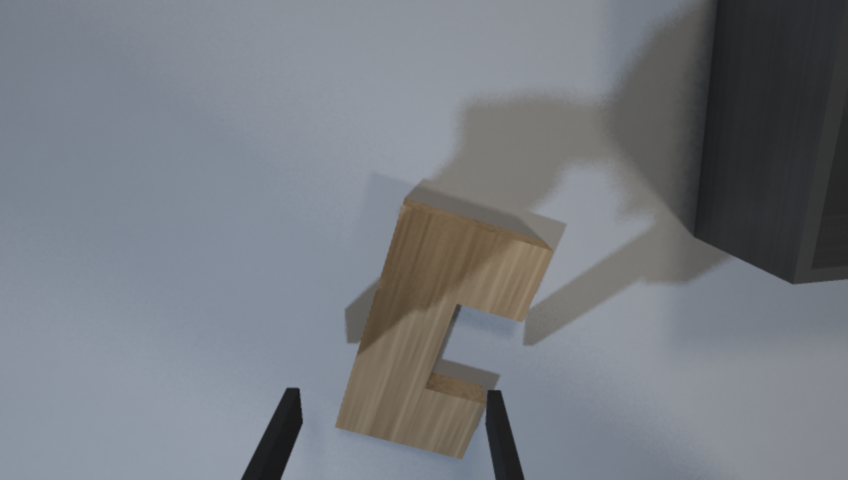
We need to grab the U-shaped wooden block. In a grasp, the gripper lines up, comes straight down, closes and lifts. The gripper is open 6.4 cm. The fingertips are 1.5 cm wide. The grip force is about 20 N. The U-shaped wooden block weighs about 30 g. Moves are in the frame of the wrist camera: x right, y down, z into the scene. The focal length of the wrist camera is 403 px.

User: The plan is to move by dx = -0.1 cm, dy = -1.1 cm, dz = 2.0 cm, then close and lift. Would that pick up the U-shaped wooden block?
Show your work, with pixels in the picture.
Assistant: Open fingertips: (315, 356) and (475, 358)
Their height above the table: 0.5 cm
Way in: clear.
The fingers overlap it by 0.7 cm from their tips.
Width at the pads: 3.4 cm
Once gripped, the pads press on it about 10° from head-on.
Weight: about 30 g
Center of mass: (427, 335), 1.7 cm horizontally from the middle of where it's gripped
The pads can hold that.
Answer: Yes

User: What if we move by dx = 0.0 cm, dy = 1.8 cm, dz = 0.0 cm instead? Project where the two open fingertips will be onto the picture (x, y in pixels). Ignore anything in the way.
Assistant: (302, 455) and (485, 457)
